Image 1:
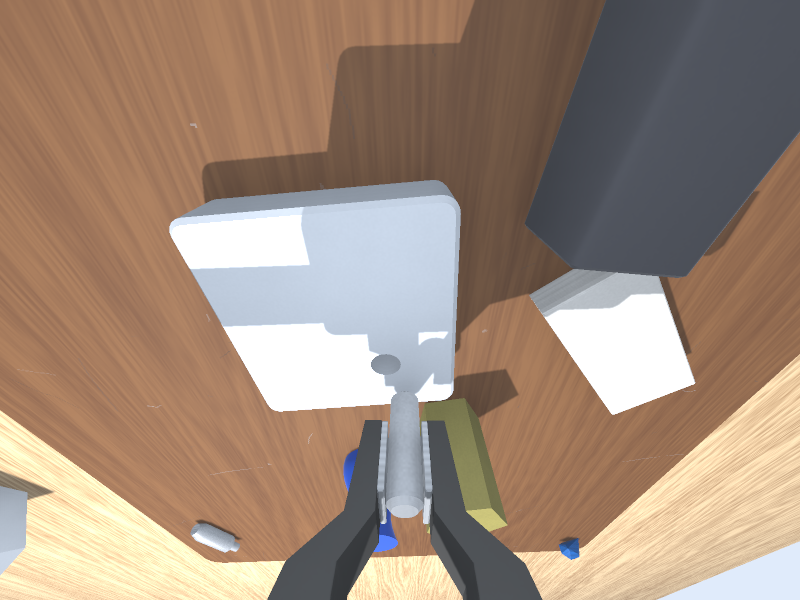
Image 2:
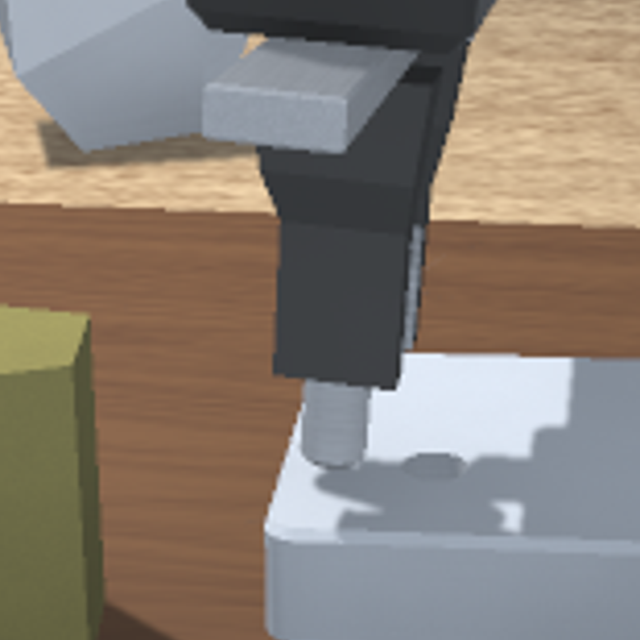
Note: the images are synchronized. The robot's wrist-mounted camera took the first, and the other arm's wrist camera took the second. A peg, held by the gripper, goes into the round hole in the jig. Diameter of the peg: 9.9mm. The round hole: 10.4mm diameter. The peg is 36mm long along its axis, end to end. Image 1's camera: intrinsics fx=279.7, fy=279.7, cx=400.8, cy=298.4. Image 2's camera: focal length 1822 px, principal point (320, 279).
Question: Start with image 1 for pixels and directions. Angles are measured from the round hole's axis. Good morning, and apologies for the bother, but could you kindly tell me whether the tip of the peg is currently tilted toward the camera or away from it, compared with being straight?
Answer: Away

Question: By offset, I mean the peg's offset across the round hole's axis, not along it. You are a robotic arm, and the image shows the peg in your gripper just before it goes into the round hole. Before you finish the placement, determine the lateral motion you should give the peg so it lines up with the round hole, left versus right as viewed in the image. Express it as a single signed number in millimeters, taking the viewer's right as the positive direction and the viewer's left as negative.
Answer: -6.6 mm

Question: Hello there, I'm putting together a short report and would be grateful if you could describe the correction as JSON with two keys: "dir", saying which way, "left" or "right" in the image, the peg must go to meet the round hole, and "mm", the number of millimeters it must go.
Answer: {"dir": "left", "mm": 6.6}

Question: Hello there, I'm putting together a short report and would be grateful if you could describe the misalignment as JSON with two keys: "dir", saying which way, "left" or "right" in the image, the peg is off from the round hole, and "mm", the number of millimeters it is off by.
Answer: {"dir": "right", "mm": 6.6}

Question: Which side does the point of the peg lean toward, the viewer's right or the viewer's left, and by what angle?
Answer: The viewer's right, 2°

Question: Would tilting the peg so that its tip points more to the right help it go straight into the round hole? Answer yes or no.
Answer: no

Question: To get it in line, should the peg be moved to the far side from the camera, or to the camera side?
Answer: To the camera side, 14.6 mm.
